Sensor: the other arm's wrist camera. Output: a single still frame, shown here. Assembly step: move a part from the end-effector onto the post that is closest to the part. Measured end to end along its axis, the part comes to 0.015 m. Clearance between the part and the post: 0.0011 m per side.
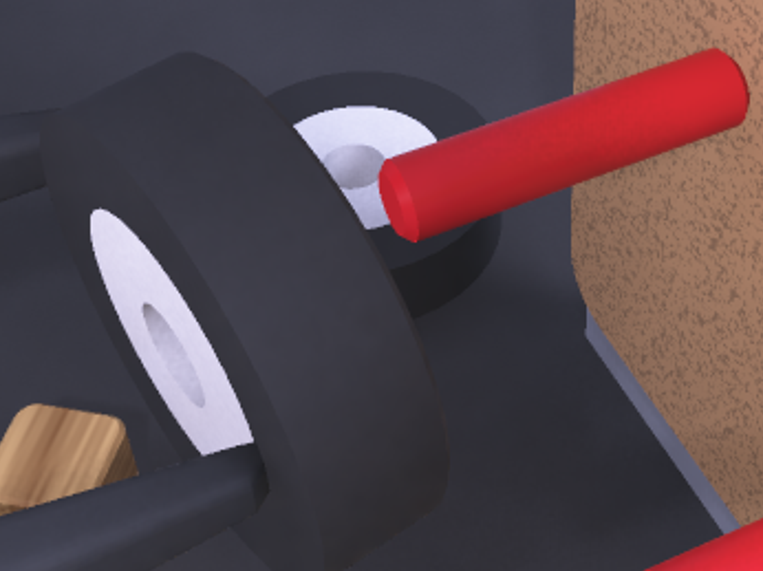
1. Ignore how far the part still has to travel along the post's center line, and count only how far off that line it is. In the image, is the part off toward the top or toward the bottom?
Bottom
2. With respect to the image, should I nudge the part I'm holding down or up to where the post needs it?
up
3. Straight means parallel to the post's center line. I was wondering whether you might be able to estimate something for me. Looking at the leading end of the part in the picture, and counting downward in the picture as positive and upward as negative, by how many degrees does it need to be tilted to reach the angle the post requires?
+10°
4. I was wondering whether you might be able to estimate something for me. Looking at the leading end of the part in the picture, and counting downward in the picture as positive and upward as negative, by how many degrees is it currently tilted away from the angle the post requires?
-10°
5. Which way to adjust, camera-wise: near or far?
Far.
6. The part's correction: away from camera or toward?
Away from the camera.
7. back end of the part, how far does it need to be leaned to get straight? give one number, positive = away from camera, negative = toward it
+8°
